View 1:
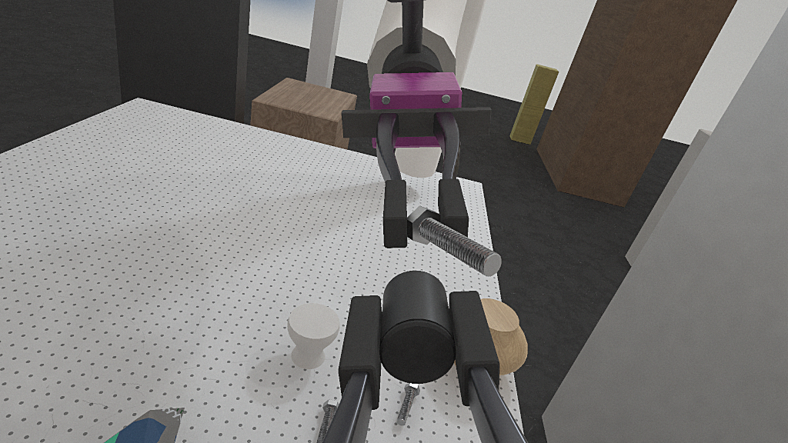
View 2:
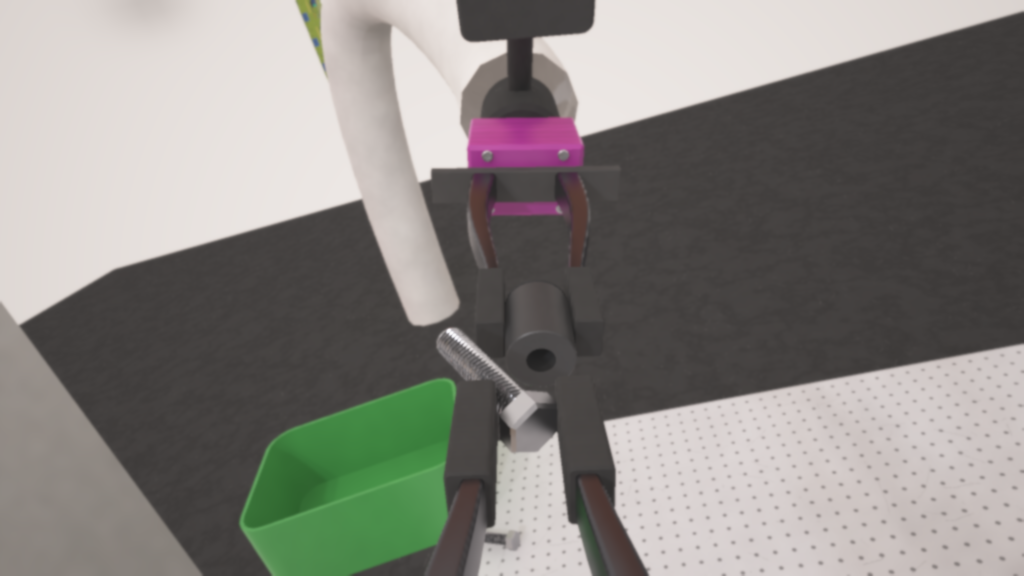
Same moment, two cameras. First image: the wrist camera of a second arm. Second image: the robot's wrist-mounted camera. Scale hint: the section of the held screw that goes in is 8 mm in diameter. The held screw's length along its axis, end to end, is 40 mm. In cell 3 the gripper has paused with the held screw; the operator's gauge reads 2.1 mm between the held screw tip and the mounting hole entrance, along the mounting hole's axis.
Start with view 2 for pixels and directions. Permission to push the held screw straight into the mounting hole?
No. Tilt the held screw's tail end 32° left and 3° to the far side, pivoting on its tip. Shift the held screw 24.5 mm right and 8.0 mm to the far side. Then push it straight in.
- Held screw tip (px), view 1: [492, 265]
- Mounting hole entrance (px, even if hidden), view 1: [414, 297]
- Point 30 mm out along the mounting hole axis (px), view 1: [412, 253]
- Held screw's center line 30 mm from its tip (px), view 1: [434, 231]
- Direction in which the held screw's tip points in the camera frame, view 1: [0.52, 0.33, -0.79]
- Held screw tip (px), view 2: [449, 340]
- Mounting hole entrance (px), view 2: [541, 360]
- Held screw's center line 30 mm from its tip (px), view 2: [512, 404]
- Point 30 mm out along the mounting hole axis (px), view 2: [548, 442]
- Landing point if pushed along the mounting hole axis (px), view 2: [450, 335]
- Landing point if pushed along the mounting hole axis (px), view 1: [494, 268]
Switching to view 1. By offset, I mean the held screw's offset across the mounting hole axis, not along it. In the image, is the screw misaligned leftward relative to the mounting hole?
No
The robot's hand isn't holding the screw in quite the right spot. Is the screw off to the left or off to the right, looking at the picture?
It's off to the right.
